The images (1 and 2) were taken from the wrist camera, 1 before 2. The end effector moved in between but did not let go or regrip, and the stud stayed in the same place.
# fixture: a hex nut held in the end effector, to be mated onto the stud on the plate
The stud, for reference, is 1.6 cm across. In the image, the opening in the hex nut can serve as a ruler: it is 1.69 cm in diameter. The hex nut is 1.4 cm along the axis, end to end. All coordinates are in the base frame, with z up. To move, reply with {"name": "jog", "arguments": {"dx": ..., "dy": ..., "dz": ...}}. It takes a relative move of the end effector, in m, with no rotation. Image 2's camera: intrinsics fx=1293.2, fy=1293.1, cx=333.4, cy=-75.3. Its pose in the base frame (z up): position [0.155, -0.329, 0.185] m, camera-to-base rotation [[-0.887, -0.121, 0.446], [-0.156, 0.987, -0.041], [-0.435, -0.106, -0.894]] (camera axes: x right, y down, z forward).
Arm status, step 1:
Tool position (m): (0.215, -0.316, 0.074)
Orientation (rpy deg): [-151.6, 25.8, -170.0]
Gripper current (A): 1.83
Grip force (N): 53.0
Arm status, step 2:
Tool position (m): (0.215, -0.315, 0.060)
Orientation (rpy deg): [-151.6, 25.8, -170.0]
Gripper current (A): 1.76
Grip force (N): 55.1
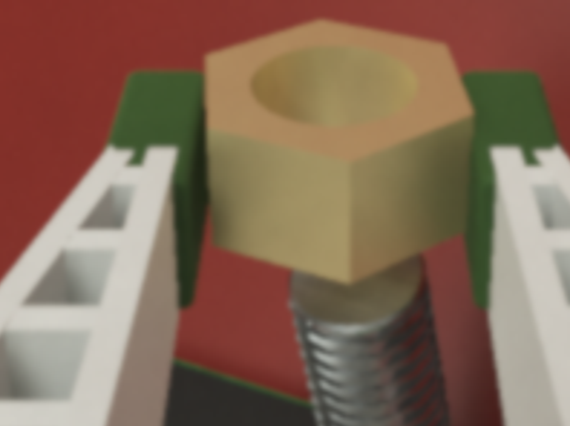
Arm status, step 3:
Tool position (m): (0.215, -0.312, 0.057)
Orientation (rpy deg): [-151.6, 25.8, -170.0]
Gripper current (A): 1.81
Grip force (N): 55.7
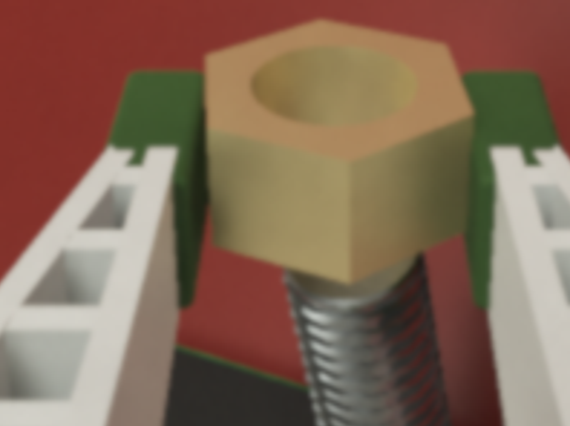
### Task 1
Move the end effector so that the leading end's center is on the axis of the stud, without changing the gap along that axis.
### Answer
{"name": "jog", "arguments": {"dx": 0.000, "dy": 0.000, "dz": -0.001}}
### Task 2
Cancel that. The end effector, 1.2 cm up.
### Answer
{"name": "jog", "arguments": {"dx": 0.000, "dy": 0.000, "dz": 0.012}}
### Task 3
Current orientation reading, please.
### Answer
[-151.6, 25.8, -170.0]
